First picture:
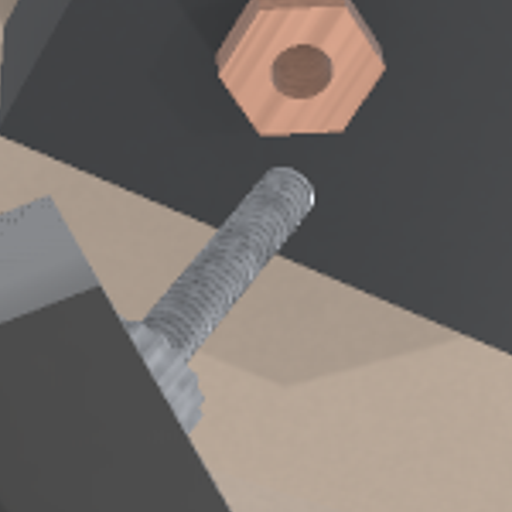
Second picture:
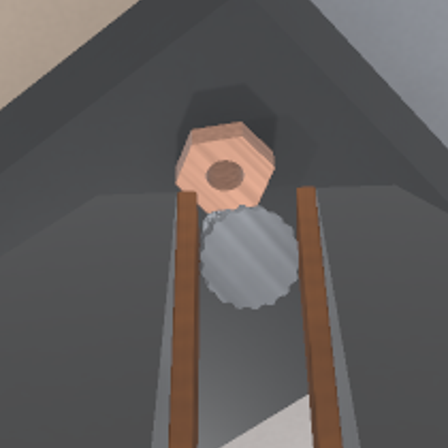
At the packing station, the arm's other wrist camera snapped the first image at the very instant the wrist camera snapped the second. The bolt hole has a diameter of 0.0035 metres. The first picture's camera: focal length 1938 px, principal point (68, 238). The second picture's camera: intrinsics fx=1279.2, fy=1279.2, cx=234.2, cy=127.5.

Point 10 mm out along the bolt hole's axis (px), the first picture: (319, 169)
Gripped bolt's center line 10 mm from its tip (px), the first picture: (196, 303)
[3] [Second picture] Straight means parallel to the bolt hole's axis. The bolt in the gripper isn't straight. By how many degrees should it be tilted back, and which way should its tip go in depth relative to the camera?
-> 31°, tip toward the camera
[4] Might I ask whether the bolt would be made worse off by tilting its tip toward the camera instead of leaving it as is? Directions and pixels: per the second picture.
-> No
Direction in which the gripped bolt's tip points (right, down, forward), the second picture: [-0.14, -0.05, 0.99]
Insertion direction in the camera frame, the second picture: [-0.03, -0.56, 0.83]
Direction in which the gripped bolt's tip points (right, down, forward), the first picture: [0.53, -0.57, 0.64]
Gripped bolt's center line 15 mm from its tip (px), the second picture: (244, 252)
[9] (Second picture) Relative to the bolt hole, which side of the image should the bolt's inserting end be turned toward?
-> Right
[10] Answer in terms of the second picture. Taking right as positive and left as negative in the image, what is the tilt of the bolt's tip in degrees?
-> -7°
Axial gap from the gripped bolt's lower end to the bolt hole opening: 9.8 mm
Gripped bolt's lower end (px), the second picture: (219, 227)
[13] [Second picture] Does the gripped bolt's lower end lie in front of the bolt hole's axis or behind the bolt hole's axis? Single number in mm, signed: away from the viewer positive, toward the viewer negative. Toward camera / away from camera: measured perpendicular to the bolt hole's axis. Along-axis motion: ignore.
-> -1.9
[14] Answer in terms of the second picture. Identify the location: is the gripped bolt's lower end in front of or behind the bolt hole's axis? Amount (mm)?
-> In front, 1.9 mm
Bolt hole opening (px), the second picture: (225, 175)
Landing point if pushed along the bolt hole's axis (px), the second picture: (216, 159)
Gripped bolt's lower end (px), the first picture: (289, 189)
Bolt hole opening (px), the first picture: (301, 72)
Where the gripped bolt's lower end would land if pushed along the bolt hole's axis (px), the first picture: (275, 93)
